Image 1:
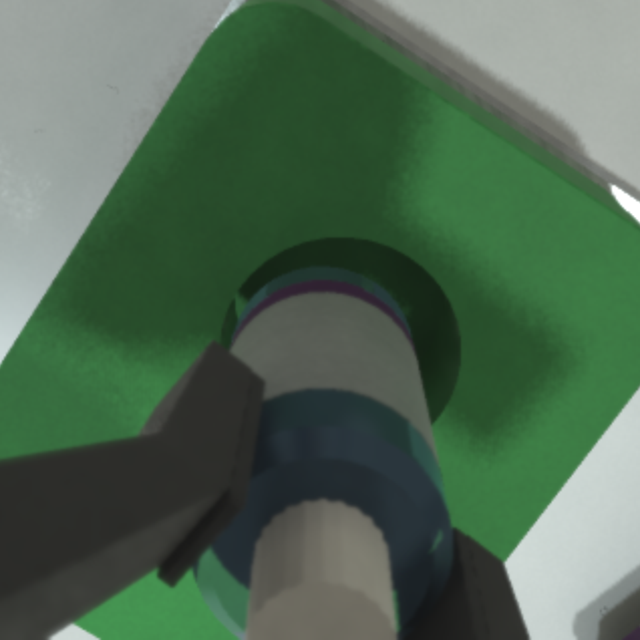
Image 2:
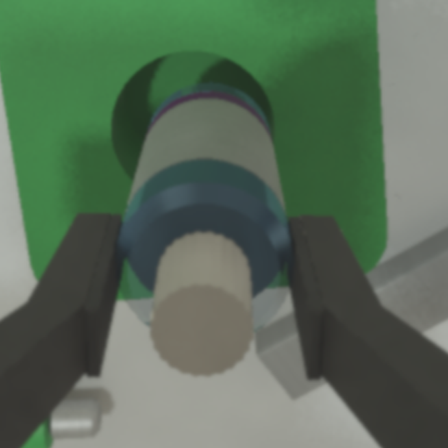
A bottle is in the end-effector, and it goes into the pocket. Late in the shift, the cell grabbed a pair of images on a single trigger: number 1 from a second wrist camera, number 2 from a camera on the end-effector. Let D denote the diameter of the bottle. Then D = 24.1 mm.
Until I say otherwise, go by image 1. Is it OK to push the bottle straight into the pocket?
Yes. It's lined up and straight, so push it straight in.
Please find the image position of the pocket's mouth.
[340, 353]
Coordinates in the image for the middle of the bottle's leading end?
[322, 347]
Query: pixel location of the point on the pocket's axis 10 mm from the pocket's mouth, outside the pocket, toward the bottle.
[341, 383]
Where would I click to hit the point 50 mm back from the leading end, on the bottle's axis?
[321, 566]
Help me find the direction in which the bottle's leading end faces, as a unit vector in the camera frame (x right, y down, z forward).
[-0.01, -0.21, 0.98]
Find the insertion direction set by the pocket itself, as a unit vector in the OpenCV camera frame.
[0.00, -0.21, 0.98]
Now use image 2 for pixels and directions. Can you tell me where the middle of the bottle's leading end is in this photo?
[209, 138]
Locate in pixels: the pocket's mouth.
[192, 130]
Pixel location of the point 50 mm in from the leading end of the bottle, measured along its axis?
[203, 277]
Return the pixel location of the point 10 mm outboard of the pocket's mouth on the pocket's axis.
[191, 149]
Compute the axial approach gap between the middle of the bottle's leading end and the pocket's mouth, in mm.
3.6 mm
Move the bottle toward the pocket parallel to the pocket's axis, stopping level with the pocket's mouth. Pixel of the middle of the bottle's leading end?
[209, 131]
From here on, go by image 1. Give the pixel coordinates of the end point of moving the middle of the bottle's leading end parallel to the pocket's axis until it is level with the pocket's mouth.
[322, 337]
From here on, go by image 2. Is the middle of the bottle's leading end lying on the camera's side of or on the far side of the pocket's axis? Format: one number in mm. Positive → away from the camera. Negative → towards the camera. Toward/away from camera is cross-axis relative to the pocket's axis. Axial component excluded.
0.1
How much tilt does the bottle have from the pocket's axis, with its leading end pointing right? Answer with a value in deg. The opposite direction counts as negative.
1
